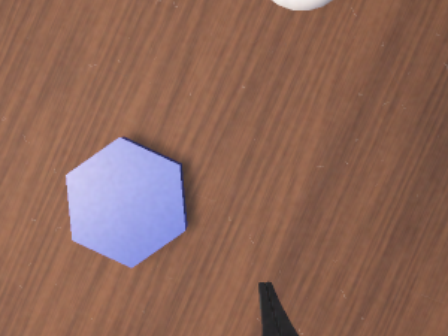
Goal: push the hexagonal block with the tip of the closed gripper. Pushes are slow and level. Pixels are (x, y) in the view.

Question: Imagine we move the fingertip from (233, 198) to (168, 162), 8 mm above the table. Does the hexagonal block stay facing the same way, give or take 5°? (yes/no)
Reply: no
